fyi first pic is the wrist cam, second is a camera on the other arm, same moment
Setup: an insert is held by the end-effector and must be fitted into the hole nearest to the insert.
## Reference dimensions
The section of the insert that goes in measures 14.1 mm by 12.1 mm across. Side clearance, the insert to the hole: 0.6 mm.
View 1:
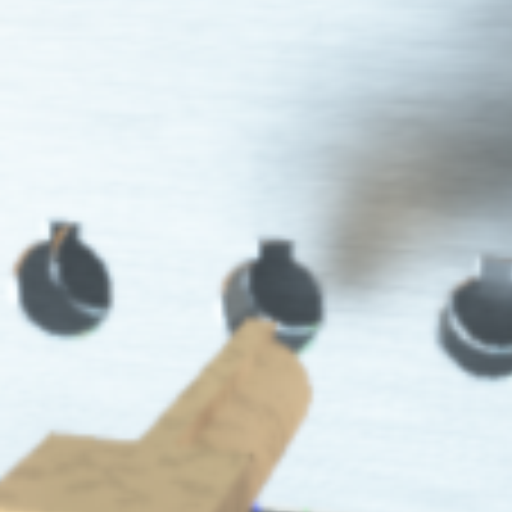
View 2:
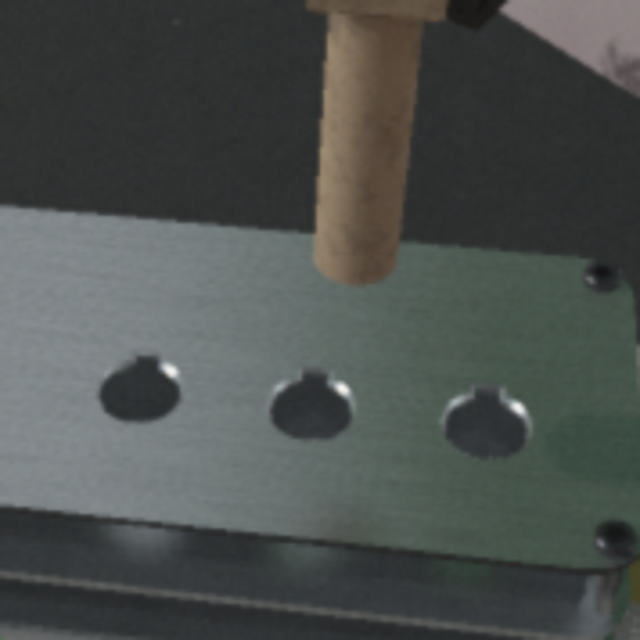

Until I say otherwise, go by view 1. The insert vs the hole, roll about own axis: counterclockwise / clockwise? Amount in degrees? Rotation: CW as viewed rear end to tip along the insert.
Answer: 0 degrees

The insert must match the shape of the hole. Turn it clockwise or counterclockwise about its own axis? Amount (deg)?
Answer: 0 degrees

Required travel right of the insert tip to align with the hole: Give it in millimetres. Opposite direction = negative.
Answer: -5.3

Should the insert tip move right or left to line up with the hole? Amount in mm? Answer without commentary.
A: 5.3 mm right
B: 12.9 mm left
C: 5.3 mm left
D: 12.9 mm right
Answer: C

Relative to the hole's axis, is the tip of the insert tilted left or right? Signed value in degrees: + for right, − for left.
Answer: 0

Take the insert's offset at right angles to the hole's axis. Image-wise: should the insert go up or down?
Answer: Up

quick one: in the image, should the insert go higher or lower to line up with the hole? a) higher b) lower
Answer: a
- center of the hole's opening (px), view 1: (270, 308)
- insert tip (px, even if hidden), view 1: (258, 389)
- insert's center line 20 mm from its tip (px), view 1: (220, 441)
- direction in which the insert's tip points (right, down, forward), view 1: [0.22, -0.27, 0.94]
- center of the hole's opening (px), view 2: (311, 407)
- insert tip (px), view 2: (355, 260)
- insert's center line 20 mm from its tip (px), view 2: (364, 153)
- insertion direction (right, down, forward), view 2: [0.01, 0.73, 0.69]
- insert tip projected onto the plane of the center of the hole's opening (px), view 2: (343, 416)
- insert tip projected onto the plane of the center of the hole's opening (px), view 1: (310, 321)
